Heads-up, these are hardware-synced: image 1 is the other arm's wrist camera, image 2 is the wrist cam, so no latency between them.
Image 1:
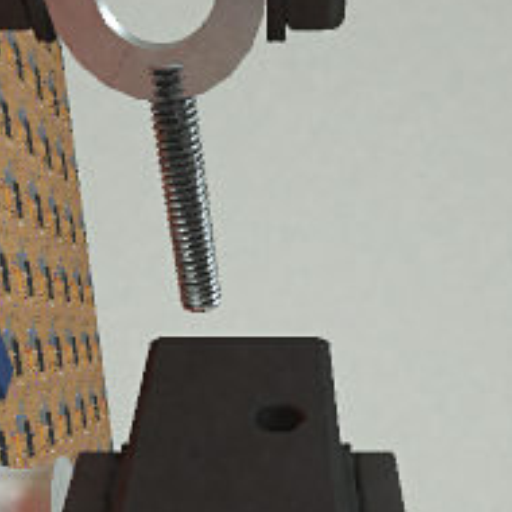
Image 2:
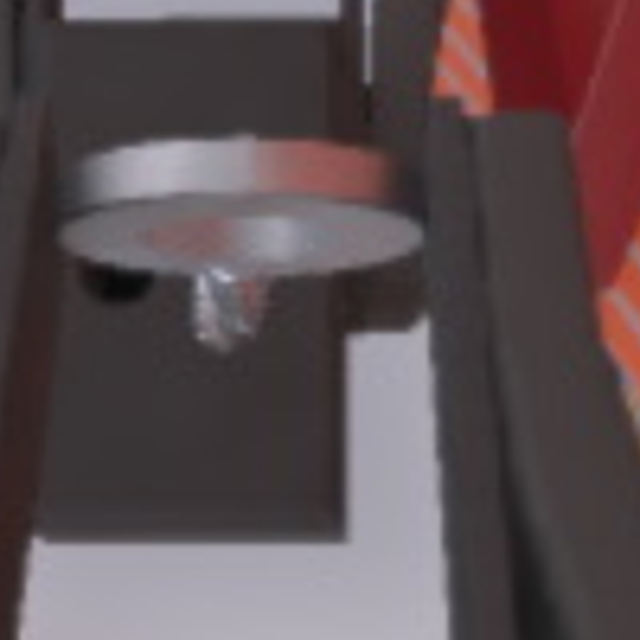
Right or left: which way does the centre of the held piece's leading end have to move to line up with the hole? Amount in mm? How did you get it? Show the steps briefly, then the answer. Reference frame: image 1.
Tip at [201, 303], hole at [277, 416]
Gap along the axis ≈ 12.2 mm
Pushed straight in, it lands at [206, 388]
Its miss has a component of 70.6 px left
Scale that way ≈ 7.92 px/mm
Offset = 70.6 / 7.92 = 8.9 mm
Final answer: 8.9 mm right

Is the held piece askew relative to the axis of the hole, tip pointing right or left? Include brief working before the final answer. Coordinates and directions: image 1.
Tip at [201, 303]
30 mm back along its center line: [161, 24]
If it were straight, that would be at [185, 23]
The difference has a component of 23.4 px left
At about 10.4 px/mm, that's 23.4 / 10.4 = 2.2 mm
Its rear end leans asin(2.2 / 30) = 4° that way, so its tip points right
Final answer: right

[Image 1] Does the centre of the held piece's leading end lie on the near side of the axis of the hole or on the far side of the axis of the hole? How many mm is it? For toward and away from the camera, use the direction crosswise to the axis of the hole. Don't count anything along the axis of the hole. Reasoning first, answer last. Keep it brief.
Image 1: tip at [201, 303], hole at [277, 416]
Image 2: tip at [226, 318], hole at [119, 267]
Let g be the gap along the axis, d the offset away from image 1's camera, and s the offset to the right in image 1
s ≈ -8.9 mm
In image 1 it looks 13.4 mm out along the axis: 0.81 g + 0.58 d + 0.03 s = 13.4
In image 2 it looks -6.9 mm out along the axis: 0.22 g - 0.88 d + 0.43 s = -6.9
Solving: g = 12.2 mm, d = 6.5 mm
Final answer: 6.5 mm to the far side
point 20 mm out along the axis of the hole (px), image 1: [279, 265]
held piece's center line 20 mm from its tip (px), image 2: [234, 263]
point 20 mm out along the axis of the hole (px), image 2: [90, 213]
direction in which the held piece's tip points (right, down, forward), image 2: [-0.04, 0.27, 0.96]
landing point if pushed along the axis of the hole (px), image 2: [233, 343]

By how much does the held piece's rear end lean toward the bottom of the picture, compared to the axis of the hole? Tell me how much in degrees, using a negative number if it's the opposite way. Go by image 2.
0

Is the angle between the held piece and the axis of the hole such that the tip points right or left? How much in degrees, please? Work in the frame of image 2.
4° left

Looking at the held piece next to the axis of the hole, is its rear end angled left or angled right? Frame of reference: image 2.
right

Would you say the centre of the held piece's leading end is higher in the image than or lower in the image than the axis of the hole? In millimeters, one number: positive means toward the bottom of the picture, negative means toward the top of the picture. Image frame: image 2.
6.2

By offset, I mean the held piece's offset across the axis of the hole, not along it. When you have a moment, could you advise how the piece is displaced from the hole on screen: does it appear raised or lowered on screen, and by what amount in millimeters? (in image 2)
Lowered, 6.2 mm
